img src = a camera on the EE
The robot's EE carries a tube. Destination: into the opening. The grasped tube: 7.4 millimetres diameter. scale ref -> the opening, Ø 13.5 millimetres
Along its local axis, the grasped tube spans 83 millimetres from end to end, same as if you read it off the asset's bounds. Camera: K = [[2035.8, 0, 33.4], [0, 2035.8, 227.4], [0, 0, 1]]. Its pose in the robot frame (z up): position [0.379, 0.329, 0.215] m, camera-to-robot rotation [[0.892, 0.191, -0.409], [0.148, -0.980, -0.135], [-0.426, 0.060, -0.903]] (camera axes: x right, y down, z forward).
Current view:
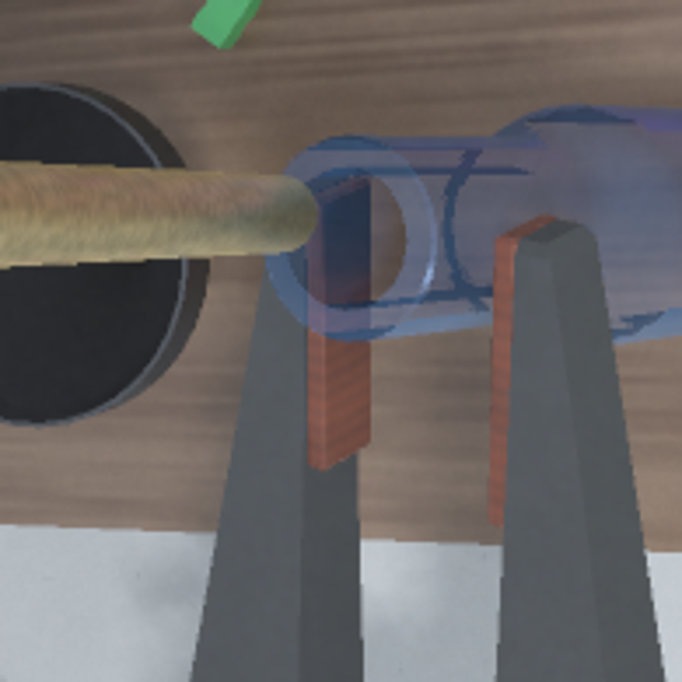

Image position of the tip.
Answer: (280, 213)
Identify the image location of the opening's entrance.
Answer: (344, 238)
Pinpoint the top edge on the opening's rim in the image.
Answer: (341, 167)
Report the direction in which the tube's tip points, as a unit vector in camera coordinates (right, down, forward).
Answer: [0.45, -0.01, 0.89]
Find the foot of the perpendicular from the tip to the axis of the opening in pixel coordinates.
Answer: (337, 239)
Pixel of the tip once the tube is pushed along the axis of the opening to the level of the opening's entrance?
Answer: (287, 213)
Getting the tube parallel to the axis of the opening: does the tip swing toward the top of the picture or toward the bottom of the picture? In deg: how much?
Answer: 0 degrees
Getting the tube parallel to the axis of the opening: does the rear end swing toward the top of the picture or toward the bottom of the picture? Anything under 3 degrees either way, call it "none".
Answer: none
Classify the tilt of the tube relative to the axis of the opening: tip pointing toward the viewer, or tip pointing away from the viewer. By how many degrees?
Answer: Away, 15 degrees
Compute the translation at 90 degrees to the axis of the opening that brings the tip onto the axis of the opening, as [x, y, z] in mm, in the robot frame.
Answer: [6.6, -1.0, 2.0]
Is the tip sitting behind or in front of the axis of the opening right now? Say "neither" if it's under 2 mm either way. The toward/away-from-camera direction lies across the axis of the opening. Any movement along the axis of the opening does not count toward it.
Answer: Behind
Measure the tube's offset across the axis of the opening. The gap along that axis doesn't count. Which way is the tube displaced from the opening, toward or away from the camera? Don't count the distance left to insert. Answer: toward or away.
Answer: away
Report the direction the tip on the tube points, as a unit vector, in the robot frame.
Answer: [0.04, -0.05, -1.00]
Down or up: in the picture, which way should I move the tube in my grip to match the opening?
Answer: down
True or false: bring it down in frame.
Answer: True
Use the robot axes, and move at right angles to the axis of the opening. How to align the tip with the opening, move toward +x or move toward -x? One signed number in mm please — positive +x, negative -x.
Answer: 6.6
